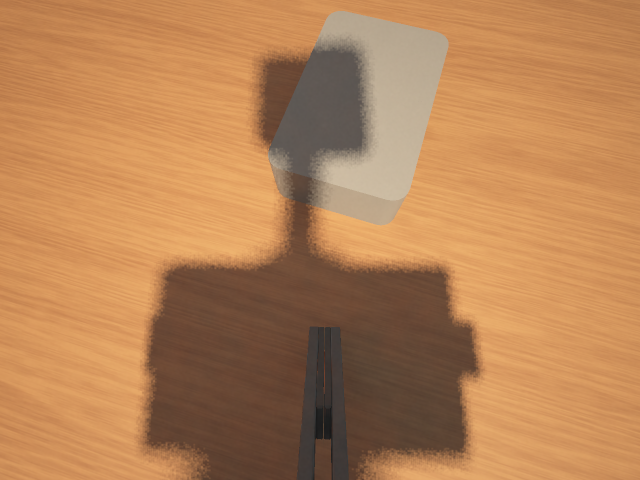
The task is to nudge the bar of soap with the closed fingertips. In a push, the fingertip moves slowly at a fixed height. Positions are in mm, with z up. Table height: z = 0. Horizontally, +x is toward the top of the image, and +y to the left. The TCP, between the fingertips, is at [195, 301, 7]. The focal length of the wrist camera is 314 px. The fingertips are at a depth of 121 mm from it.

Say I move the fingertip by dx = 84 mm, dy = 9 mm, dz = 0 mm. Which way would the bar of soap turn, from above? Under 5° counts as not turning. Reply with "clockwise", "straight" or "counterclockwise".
clockwise

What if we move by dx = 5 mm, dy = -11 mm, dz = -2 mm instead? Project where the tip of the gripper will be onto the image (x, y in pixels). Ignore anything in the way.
[352, 326]

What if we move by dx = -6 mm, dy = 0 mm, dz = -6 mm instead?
[324, 355]
